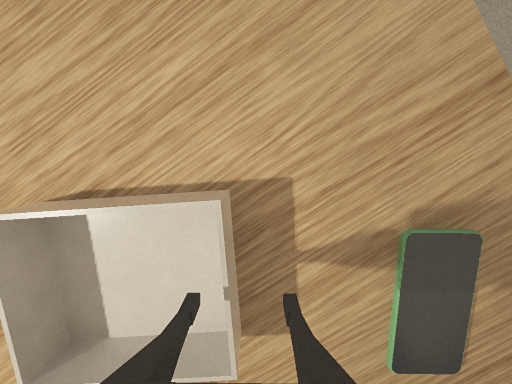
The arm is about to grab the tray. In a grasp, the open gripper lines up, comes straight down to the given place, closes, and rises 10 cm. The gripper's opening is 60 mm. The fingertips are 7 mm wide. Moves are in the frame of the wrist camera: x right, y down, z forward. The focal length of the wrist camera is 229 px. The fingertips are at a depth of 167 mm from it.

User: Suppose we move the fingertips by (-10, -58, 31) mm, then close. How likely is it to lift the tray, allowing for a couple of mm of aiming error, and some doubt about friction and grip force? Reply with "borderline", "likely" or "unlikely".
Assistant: likely

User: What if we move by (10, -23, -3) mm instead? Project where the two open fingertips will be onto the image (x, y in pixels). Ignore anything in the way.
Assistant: (214, 268) and (297, 268)

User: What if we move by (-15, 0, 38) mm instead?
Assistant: (194, 278) and (261, 279)

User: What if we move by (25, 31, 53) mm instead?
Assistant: (239, 305) and (302, 305)

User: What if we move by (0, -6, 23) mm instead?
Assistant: (207, 278) and (279, 278)

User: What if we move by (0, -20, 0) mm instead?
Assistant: (200, 270) and (282, 271)

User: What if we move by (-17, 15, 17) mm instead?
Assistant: (184, 307) and (258, 308)

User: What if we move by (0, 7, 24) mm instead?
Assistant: (207, 294) and (279, 295)
